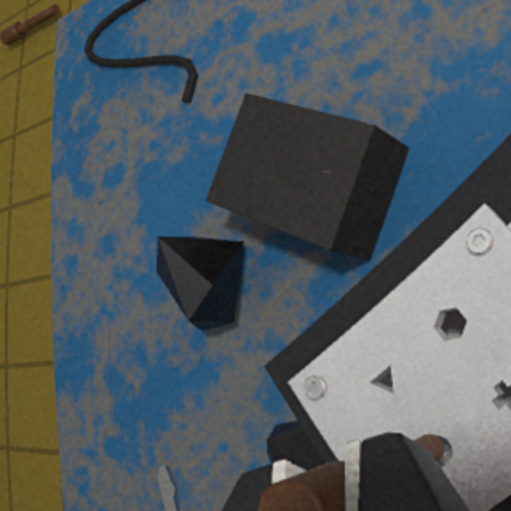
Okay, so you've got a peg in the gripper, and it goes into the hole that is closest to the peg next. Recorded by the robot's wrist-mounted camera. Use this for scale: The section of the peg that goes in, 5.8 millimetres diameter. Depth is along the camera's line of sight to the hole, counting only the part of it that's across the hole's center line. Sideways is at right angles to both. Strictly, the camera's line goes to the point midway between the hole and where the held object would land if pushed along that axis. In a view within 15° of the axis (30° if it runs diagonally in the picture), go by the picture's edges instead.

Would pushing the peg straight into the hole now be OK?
Not yet. Tilt the peg's back end 4° up in the image, pivoting on its tip. Move the peg 1.0 mm down in the image and 1.9 mm farther from the camera. Then push it straight in.
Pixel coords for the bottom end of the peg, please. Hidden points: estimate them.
[429, 448]
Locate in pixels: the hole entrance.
[436, 451]
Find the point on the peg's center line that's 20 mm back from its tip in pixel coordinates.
[383, 472]
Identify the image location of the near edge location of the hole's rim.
[451, 446]
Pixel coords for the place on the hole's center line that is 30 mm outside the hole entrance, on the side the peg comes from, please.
[368, 475]
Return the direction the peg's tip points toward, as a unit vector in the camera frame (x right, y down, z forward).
[0.56, 0.27, 0.79]
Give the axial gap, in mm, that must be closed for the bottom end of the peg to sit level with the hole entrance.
7.3 mm
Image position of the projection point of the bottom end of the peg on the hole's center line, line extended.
[422, 456]
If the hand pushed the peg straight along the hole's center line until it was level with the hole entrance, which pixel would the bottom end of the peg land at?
[443, 443]
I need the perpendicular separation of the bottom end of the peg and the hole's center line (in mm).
2.2
